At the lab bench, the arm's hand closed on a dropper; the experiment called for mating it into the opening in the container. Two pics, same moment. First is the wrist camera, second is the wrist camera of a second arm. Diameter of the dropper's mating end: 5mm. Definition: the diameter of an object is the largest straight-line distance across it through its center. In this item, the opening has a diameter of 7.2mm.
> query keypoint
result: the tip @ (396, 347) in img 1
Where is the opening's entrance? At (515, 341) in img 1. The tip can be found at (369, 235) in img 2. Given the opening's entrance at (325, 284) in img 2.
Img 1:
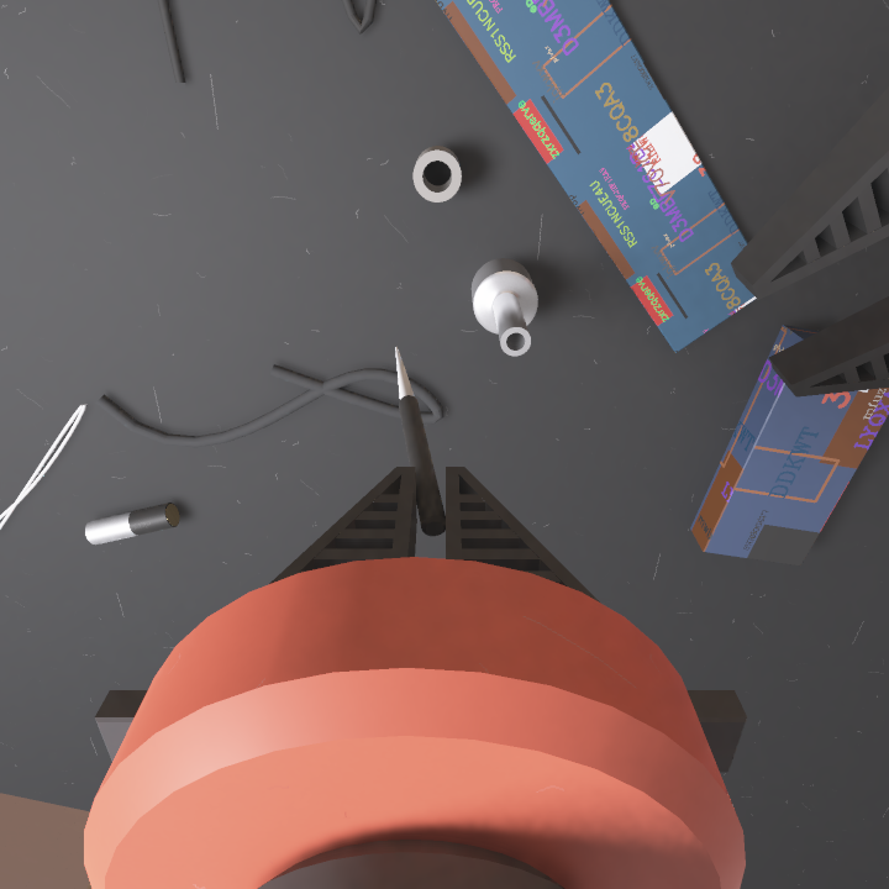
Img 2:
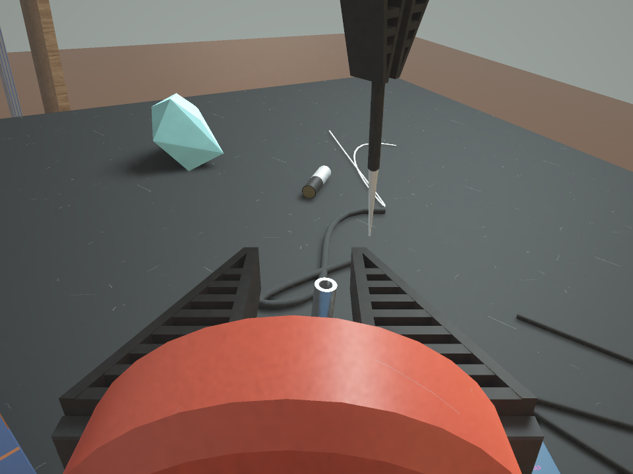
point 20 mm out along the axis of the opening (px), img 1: (520, 361)
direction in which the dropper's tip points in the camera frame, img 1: [-0.15, -0.52, 0.84]
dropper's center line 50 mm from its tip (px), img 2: (374, 159)
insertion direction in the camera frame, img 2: [-0.08, 0.83, 0.55]
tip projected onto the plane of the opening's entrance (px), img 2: (367, 246)
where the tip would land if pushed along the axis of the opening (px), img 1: (397, 340)
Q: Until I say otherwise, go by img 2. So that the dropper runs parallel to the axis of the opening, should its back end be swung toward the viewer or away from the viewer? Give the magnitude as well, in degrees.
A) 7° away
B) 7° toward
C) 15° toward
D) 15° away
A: A
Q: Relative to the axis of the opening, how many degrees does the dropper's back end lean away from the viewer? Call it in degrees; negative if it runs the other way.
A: -7
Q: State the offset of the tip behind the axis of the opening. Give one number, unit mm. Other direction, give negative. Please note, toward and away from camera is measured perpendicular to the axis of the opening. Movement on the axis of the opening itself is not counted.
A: 40.5
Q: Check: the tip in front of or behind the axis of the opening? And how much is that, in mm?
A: behind, 40.5 mm
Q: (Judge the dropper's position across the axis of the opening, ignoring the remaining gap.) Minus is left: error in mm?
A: 19.5 mm
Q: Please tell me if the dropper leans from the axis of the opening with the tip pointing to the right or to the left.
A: right
